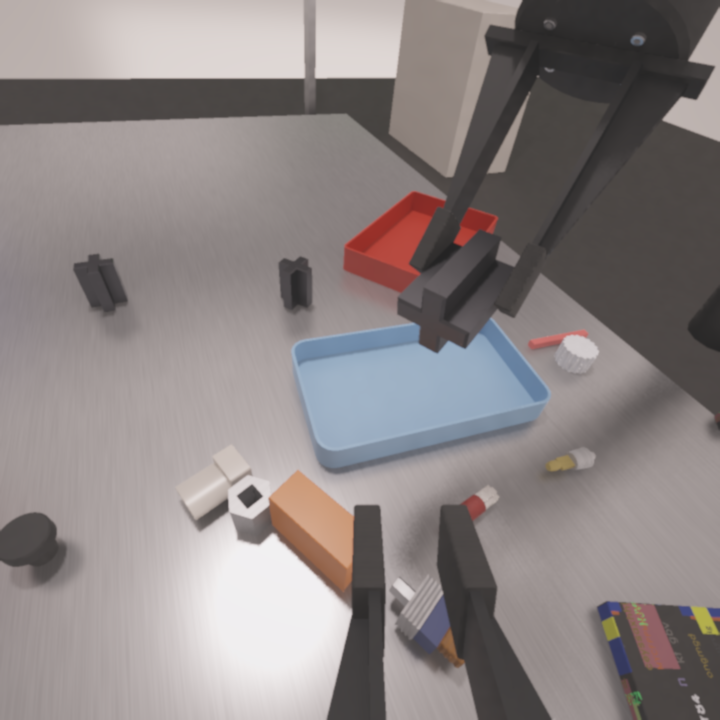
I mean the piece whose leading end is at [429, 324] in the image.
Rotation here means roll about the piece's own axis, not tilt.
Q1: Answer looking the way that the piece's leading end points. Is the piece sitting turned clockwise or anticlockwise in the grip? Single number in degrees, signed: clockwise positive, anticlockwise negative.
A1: 2

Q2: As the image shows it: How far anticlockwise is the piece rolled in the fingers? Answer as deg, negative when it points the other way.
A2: 2
